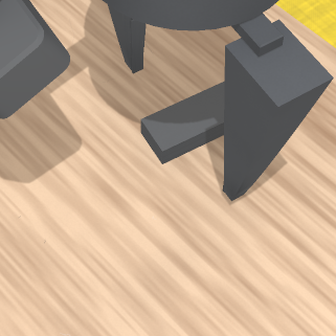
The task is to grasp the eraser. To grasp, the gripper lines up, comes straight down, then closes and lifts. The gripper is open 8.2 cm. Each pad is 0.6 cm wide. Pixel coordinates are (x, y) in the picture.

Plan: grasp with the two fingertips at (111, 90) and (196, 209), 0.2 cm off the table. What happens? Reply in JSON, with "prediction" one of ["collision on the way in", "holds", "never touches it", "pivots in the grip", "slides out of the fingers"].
{"prediction": "holds"}
